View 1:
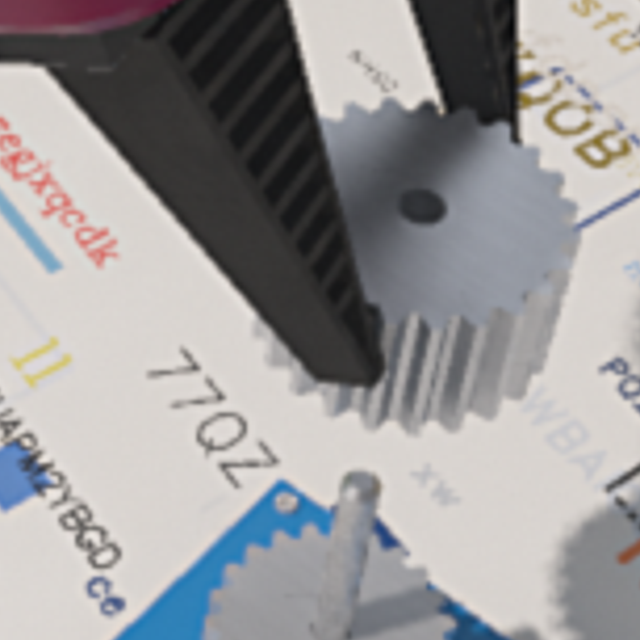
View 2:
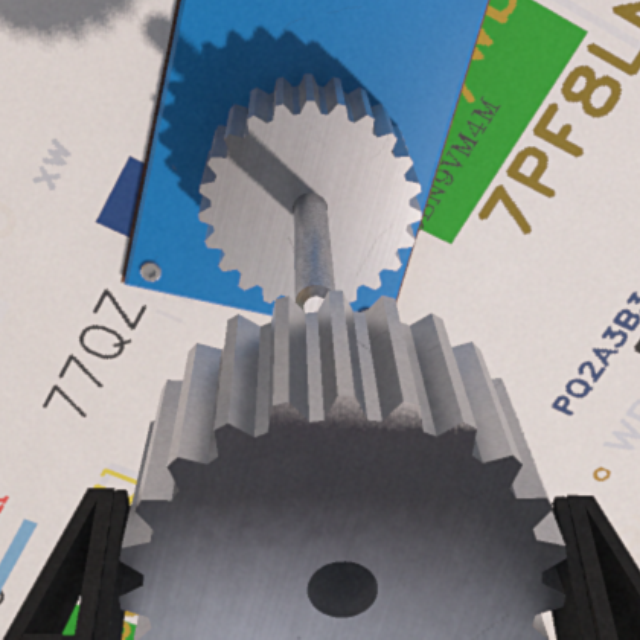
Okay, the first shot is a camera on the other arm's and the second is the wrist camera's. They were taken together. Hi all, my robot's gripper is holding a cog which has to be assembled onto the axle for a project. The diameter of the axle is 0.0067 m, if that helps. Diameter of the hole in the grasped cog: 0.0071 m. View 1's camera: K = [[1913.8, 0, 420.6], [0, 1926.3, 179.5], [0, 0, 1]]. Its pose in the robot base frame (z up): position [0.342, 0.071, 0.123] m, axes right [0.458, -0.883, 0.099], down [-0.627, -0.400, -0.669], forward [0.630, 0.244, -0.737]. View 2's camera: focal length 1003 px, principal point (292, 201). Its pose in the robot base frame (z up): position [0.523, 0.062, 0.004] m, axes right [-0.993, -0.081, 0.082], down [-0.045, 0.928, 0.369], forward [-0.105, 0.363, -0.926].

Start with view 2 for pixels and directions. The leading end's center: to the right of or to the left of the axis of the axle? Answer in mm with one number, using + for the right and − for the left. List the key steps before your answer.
Leading end at (333, 458), axle at (316, 307)
Gap along the axis ≈ 41.5 mm
Pushed straight on, it lands at (321, 303)
Its miss has a component of 6.0 px to the right
Scale that way ≈ 6.29 px/mm
Offset = 6.0 / 6.29 = 1.0 mm
So: 1.0

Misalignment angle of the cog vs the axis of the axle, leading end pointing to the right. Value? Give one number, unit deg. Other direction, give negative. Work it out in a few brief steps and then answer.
Leading end at (333, 458)
20 mm back along its center line: (341, 575)
If it were straight, that would be at (341, 575)
The difference has a component of 0.0 px to the left
At about 9.86 px/mm, that's 0.0 / 9.86 = 0.0 mm
Its tail end leans asin(0.0 / 20) = 0° that way
So: 0

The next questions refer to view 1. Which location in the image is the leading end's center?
(399, 313)

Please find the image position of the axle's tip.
(362, 480)

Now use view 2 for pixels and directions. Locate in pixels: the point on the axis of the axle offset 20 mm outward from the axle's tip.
(320, 372)

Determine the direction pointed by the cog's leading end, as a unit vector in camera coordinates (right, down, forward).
[-0.01, -0.35, 0.94]

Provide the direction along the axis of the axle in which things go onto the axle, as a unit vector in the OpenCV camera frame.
[-0.01, -0.35, 0.94]

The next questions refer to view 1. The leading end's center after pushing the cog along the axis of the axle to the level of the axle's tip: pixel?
(364, 486)
